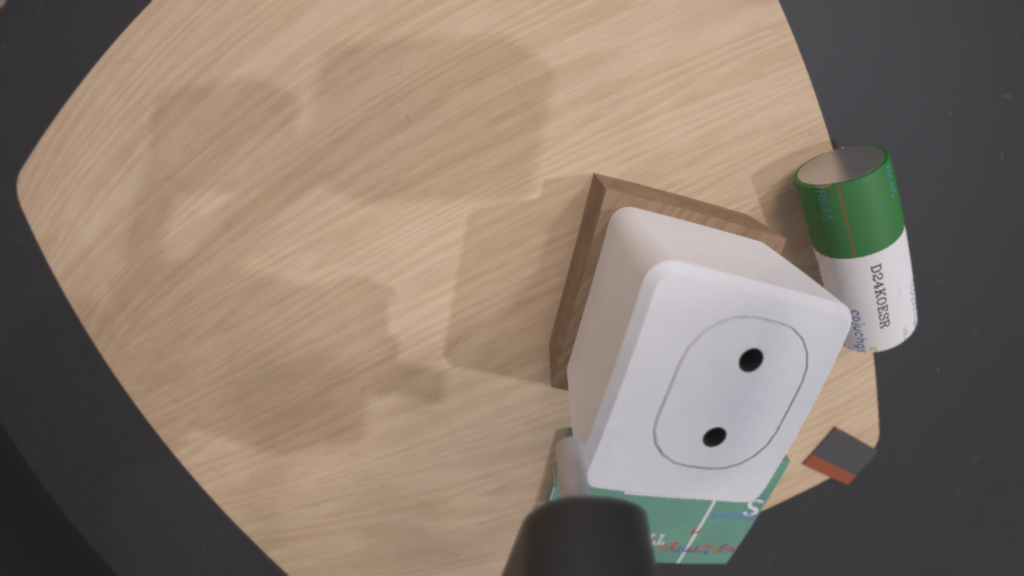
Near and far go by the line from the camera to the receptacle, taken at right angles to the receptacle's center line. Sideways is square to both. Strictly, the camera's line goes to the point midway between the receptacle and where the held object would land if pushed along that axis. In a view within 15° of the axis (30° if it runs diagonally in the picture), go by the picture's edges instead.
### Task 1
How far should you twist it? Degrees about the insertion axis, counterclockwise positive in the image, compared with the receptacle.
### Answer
-2

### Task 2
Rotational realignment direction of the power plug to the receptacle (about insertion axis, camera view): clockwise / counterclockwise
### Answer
clockwise

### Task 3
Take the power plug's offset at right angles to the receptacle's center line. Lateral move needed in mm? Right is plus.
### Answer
35.3 mm

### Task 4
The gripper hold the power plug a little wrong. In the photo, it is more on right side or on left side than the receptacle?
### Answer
Left side

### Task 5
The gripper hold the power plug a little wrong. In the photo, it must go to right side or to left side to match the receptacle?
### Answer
Right side

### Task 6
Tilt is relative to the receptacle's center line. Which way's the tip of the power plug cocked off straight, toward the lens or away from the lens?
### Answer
Toward

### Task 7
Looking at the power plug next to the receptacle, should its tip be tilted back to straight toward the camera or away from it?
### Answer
Its tip should be tilted back away from the camera.

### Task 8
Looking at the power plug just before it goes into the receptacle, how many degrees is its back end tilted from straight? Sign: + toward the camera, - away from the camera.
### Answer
-11°

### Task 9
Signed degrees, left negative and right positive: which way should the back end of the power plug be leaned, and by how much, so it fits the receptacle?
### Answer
+3°

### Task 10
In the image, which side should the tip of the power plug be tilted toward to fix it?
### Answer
Left
